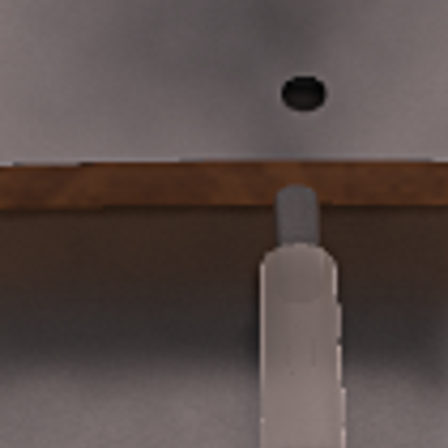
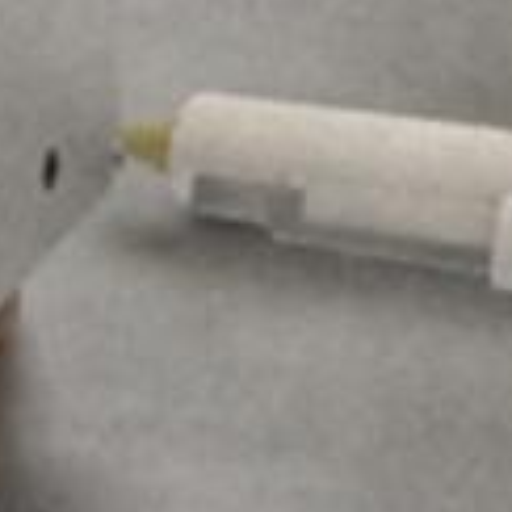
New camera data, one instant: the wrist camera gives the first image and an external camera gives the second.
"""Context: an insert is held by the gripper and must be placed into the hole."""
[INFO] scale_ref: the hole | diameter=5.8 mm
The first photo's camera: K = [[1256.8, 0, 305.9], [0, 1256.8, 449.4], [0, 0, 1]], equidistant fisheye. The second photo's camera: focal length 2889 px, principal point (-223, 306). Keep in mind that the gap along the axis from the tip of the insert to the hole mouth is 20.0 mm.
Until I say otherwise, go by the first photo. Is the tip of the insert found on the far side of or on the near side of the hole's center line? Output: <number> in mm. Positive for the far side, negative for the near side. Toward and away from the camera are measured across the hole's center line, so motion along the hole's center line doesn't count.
+0.9
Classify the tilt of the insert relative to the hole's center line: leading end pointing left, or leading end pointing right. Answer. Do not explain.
left
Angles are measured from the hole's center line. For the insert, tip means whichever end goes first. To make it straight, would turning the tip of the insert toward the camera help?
No
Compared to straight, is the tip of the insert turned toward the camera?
Yes
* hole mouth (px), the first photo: (304, 94)
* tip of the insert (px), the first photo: (296, 200)
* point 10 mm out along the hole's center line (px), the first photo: (303, 142)
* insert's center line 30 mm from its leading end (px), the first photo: (302, 409)
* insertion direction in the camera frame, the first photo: [0.00, -0.80, 0.60]
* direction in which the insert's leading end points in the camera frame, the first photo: [-0.03, -0.85, 0.52]
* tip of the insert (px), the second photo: (195, 190)
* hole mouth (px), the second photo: (50, 170)
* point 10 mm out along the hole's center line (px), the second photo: (123, 176)
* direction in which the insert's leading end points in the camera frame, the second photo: [-0.92, -0.17, 0.35]
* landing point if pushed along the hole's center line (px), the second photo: (48, 178)
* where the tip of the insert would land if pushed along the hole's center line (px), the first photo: (297, 99)
